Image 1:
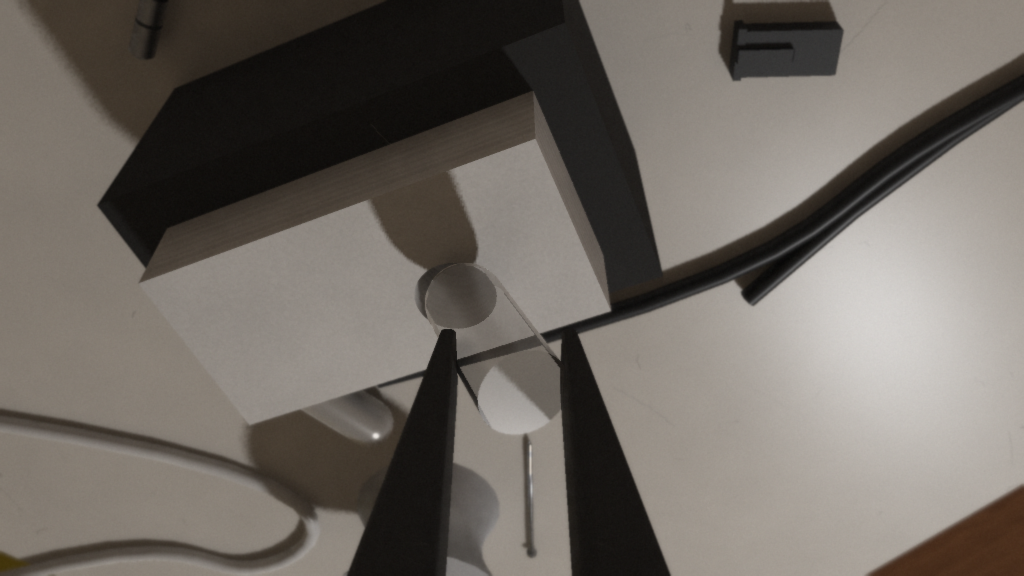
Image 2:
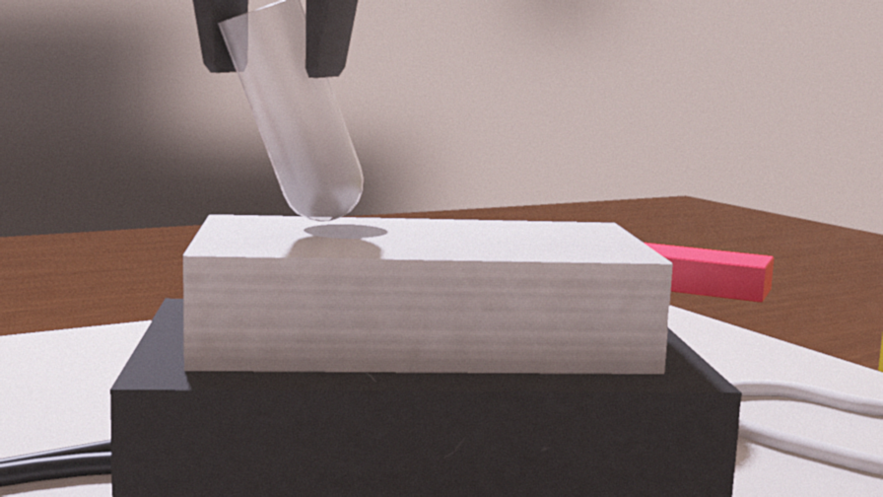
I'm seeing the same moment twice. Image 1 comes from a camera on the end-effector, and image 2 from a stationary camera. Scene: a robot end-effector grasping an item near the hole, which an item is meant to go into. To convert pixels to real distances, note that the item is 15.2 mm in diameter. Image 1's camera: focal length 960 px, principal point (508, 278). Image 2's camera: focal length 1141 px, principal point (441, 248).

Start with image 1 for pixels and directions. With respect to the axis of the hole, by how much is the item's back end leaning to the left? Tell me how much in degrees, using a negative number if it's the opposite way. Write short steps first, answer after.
Tip at (454, 286)
30 mm back along its center line: (503, 361)
If it were straight, that would be at (446, 393)
The difference has a component of 53.5 px to the right
At about 5.99 px/mm, that's 53.5 / 5.99 = 8.9 mm
Its back end leans asin(8.9 / 30) = 17° that way, so its tip points to the left
So: -17

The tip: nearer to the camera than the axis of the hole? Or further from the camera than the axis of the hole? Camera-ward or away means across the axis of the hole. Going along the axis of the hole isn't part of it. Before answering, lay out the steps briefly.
Image 1: tip at (454, 286), hole at (455, 296)
Image 2: tip at (336, 218), hole at (346, 230)
Let g be the gap along the axis, d the offset away from image 1's camera, and s the offset to the right in image 1
s ≈ -0.3 mm
In image 1 it looks -1.8 mm out along the axis: 0.6 g + 0.8 d = -1.8
In image 2 it looks 2.4 mm out along the axis: 0.98 g + 0.16 d + 0.08 s = 2.4
Solving: g = 3.2 mm, d = -4.7 mm
So: nearer

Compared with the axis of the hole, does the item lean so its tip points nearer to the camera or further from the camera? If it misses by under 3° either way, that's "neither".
further
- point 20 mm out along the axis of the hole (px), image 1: (450, 362)
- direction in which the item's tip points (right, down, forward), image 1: [-0.32, -0.40, 0.86]
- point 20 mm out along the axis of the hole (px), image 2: (348, 126)
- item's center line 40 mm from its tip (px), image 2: (259, 12)
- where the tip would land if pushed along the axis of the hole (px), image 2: (335, 234)
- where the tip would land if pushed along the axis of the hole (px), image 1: (455, 277)

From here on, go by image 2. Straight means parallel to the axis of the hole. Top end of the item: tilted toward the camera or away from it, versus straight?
Toward

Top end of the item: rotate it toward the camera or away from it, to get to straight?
Away
